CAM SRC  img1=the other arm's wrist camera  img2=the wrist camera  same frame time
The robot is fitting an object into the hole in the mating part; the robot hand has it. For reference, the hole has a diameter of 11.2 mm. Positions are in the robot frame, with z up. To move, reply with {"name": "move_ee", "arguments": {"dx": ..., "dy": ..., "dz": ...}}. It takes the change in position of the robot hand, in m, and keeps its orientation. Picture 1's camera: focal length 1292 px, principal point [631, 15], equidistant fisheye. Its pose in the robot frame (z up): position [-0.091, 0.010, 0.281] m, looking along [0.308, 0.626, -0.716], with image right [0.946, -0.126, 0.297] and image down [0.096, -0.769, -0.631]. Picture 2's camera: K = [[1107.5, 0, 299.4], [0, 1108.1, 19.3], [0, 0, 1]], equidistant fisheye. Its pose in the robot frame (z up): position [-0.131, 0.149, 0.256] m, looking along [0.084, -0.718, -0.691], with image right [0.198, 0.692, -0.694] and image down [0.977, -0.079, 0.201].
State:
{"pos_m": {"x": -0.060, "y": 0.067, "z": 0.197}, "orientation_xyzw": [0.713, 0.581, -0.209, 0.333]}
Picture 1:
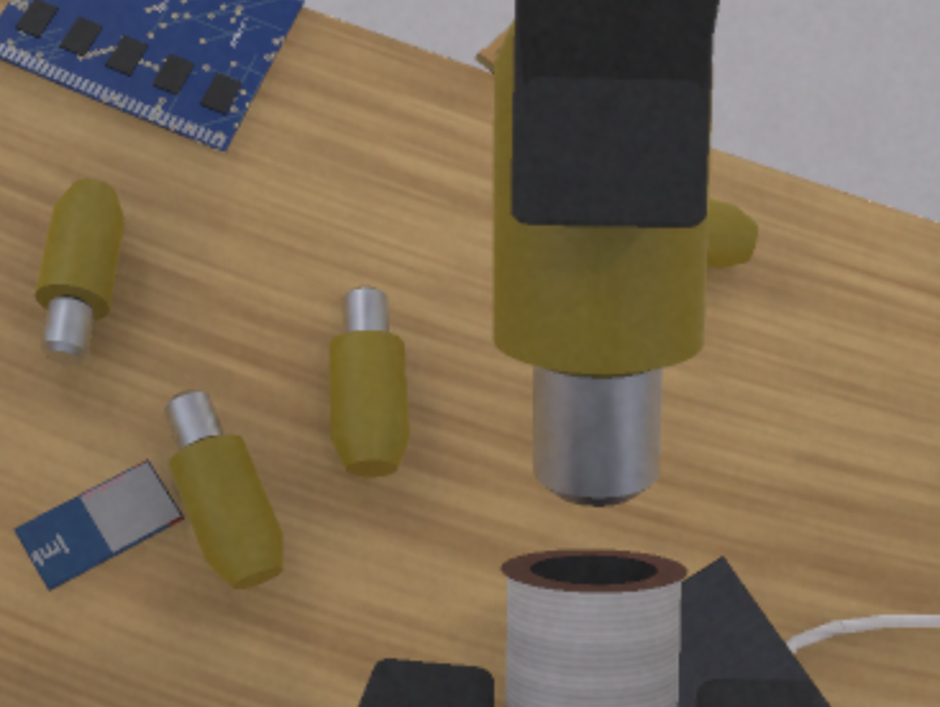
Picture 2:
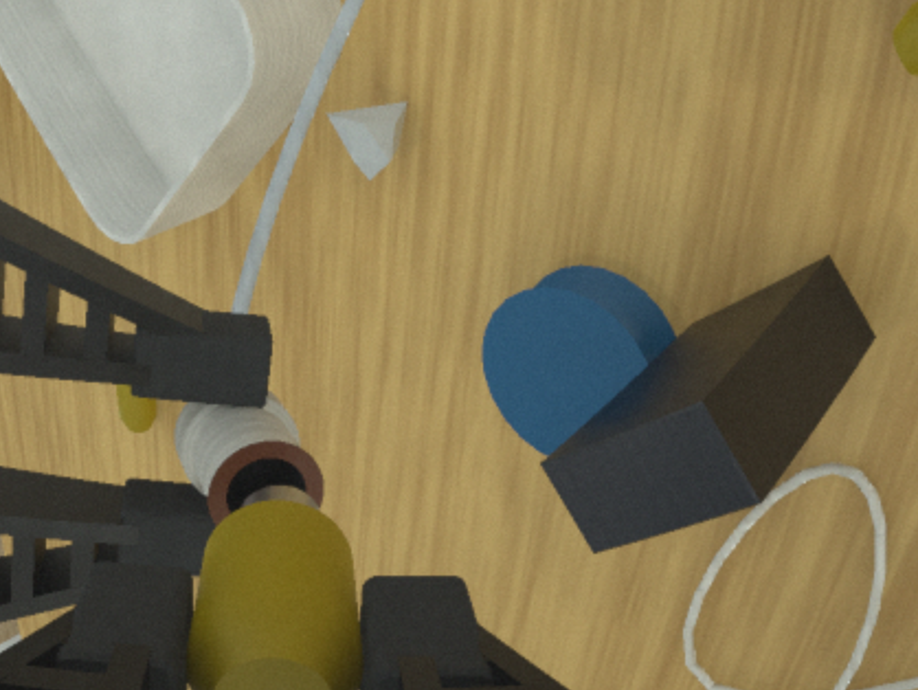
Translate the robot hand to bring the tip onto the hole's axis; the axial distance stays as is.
{"name": "move_ee", "arguments": {"dx": 0.000, "dy": 0.000, "dz": 0.000}}
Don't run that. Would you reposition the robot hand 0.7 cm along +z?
{"name": "move_ee", "arguments": {"dx": 0.000, "dy": 0.000, "dz": 0.007}}
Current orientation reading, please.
[0.713, 0.581, -0.209, 0.333]
